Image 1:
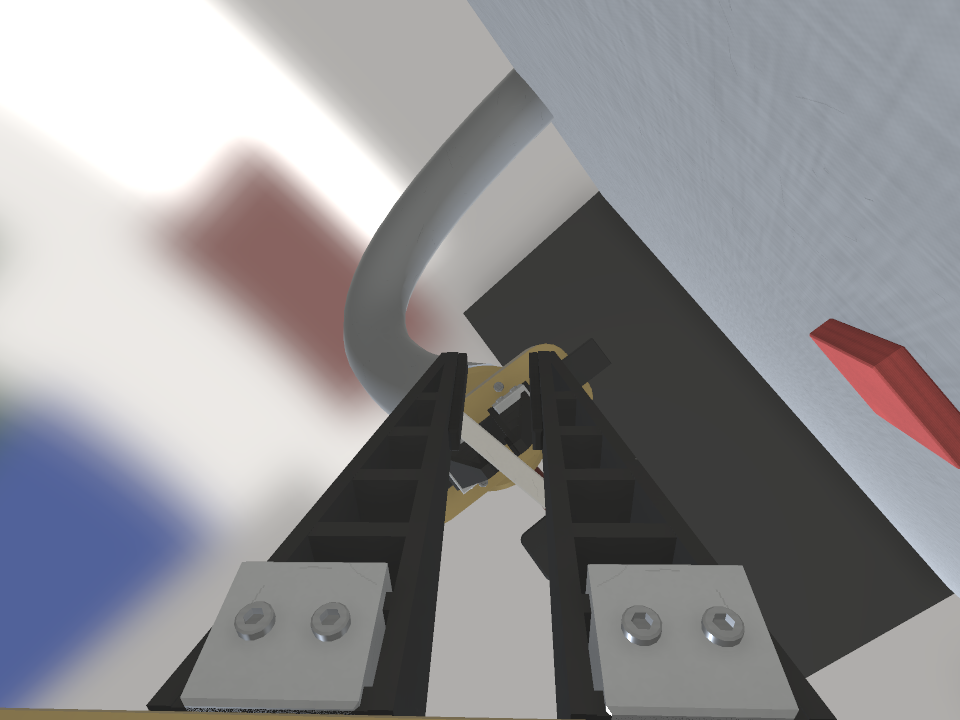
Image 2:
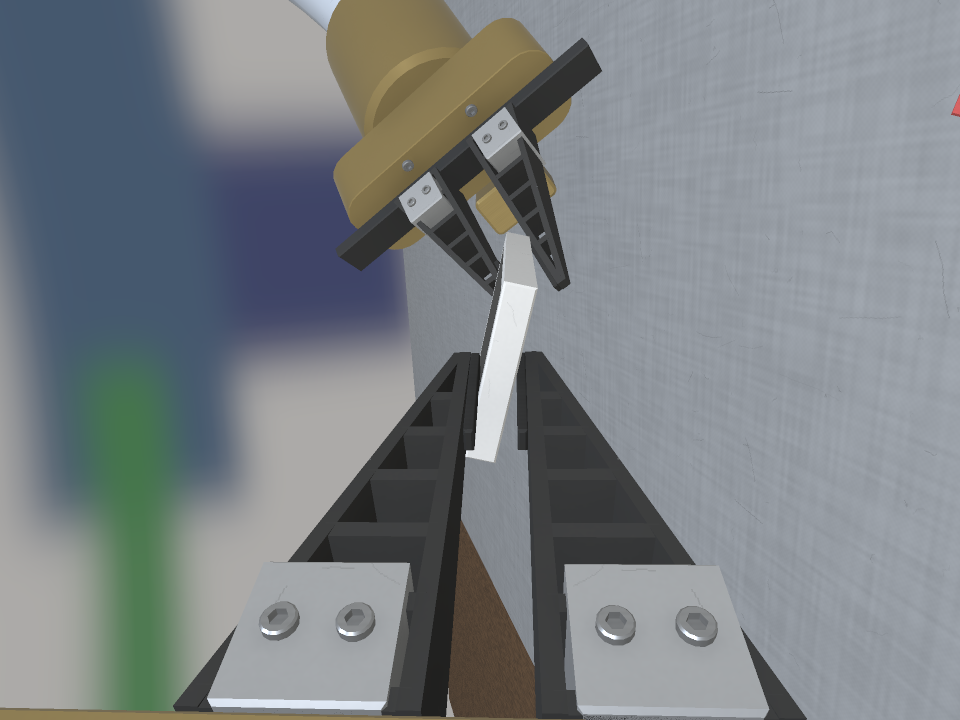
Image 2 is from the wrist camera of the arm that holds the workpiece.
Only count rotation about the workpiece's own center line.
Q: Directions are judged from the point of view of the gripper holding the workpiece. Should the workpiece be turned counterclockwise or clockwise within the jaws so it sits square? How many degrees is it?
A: Counterclockwise, 13°

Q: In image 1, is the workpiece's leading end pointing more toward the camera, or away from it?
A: Toward

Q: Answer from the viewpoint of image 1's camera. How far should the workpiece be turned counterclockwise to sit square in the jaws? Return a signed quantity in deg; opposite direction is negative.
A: -13

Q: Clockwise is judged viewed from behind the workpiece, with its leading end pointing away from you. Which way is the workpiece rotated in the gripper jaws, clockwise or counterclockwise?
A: Clockwise
